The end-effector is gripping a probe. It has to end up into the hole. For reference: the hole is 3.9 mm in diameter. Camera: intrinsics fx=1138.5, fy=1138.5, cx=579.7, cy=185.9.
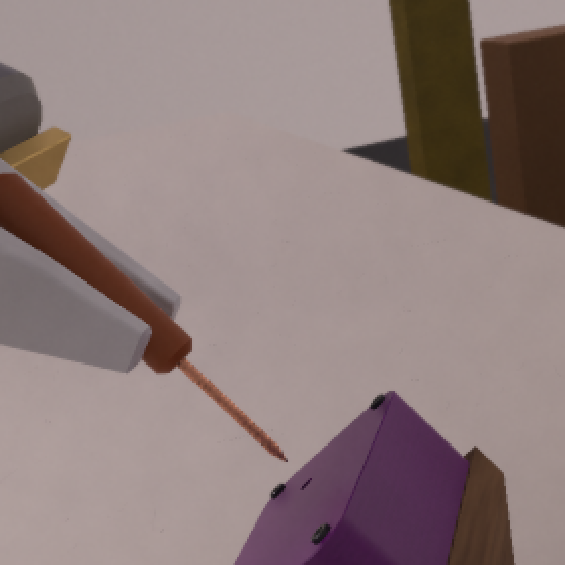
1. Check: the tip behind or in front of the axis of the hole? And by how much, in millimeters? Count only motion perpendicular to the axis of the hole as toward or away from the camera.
Hard to tell from this view: somewhere between 0 mm and 11 mm behind. A closer look or another angle would help.
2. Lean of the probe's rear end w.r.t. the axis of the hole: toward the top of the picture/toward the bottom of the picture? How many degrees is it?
up, 1°
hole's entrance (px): (306, 484)
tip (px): (287, 461)
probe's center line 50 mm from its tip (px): (133, 317)
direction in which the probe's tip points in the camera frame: [0.70, 0.71, 0.10]
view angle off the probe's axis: 85°
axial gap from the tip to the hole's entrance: 7 mm
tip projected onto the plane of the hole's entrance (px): (307, 479)
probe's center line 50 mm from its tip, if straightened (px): (130, 319)
